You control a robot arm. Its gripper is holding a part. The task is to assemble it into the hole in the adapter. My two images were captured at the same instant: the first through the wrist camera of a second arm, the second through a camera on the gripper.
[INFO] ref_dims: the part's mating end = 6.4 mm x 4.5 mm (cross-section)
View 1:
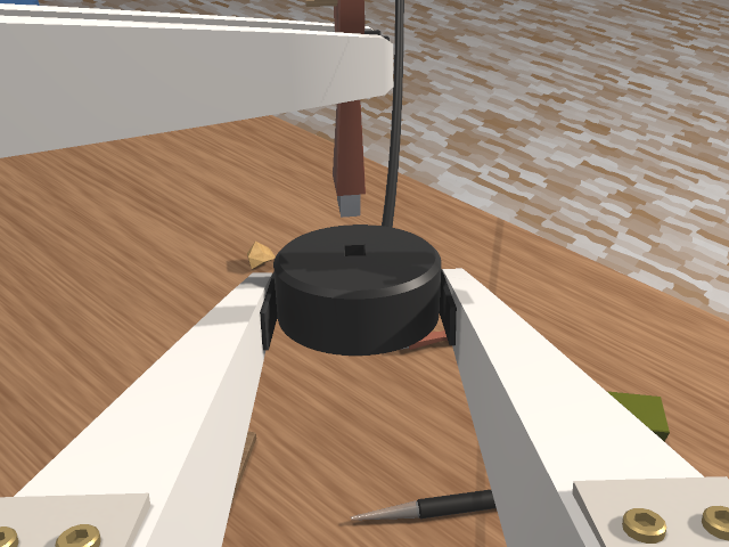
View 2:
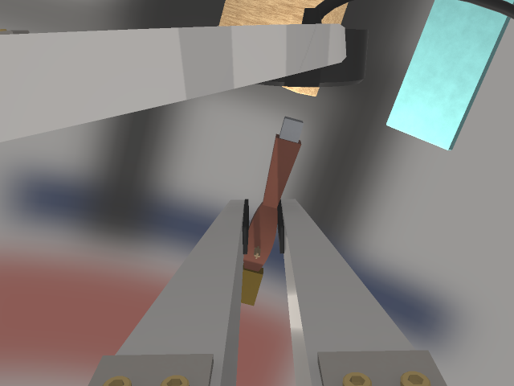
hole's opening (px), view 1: (354, 249)
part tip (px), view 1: (348, 209)
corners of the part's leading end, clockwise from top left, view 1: (337, 201), (356, 200), (360, 216), (340, 217)
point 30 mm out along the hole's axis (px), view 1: (352, 129)
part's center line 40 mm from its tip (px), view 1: (348, 39)
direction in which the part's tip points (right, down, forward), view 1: [-0.02, 0.76, 0.65]
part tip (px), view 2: (294, 119)
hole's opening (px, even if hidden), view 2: (309, 80)
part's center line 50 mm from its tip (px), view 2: (256, 251)
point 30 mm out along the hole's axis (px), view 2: (306, 168)
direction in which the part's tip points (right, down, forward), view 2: [0.26, -0.92, -0.31]
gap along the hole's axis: 0.0126 m
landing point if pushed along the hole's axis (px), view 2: (295, 80)
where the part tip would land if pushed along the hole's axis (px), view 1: (349, 258)

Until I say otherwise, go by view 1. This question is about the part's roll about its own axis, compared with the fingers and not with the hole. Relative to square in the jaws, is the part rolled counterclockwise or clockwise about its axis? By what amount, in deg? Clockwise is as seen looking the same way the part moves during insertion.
counterclockwise, 2°

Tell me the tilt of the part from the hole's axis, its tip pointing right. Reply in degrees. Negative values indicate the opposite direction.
-1

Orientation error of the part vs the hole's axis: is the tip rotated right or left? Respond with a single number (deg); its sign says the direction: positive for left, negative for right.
1

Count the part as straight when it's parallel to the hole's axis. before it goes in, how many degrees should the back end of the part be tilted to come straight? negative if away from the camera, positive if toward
-14°

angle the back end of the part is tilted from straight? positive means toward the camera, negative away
+14°

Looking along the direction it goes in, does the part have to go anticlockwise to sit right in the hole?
No

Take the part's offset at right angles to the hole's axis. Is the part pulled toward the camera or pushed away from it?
pulled

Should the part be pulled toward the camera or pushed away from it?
pushed

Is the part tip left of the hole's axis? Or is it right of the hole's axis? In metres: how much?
left, 0.0012 m

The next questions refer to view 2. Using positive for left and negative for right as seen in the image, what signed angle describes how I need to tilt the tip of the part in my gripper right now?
14°

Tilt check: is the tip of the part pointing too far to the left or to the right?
right

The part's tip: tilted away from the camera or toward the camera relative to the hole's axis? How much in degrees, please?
away, 1°

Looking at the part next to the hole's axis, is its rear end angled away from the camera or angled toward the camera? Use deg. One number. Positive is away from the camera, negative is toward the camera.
-1
